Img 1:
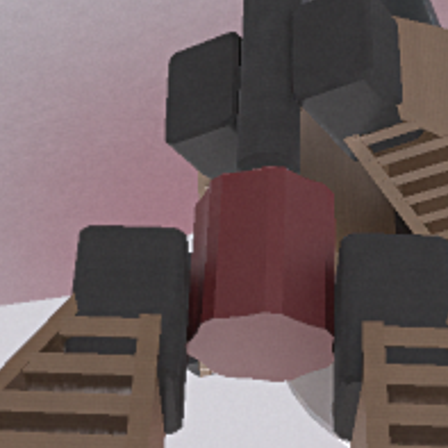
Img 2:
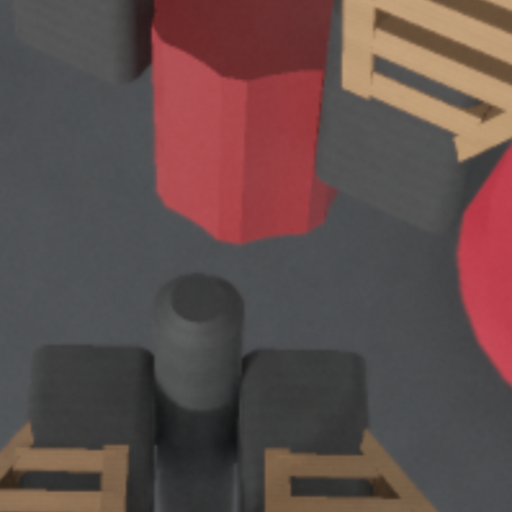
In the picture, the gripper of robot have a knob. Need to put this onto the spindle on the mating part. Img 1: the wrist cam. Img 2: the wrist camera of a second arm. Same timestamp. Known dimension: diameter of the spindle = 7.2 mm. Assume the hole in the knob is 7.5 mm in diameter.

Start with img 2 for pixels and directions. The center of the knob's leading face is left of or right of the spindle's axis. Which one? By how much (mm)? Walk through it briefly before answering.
Leading end at (251, 169), spindle at (198, 299)
Gap along the axis ≈ 8.0 mm
Pushed straight on, it lands at (247, 236)
Its miss has a component of 46.4 px right
Scale that way ≈ 12.79 px/mm
Offset = 46.4 / 12.79 = 3.6 mm
So: Right, 3.6 mm
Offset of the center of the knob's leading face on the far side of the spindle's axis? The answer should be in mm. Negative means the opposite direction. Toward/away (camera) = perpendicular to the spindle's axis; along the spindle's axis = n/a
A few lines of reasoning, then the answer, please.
Img 2: leading end at (251, 169), spindle at (198, 299)
Img 1: leading end at (266, 205), spindle at (267, 181)
Let g be the gap along the axis, d the offset away from img 2's camera, and s the offset to the right in img 2
s ≈ 3.6 mm
In img 2 it looks 9.7 mm out along the axis: 0.59 g + 0.81 d - 0.02 s = 9.7
In img 1 it looks 2.5 mm out along the axis: 0.83 g - 0.49 d - 0.28 s = 2.5
Solving: g = 7.9 mm, d = 6.3 mm
So: +6.3
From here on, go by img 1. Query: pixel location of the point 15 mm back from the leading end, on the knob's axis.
(262, 335)
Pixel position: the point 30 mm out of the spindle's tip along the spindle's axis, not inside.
(260, 433)
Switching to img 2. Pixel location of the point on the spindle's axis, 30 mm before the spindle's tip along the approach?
(202, 2)
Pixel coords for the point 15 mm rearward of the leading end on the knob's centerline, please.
(258, 18)
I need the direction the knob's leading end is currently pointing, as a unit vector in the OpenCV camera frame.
[0.01, 0.57, 0.82]
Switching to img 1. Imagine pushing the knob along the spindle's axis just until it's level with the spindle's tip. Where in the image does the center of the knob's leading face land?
(268, 142)
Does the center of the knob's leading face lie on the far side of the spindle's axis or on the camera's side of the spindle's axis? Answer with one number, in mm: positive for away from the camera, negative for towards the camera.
-7.3
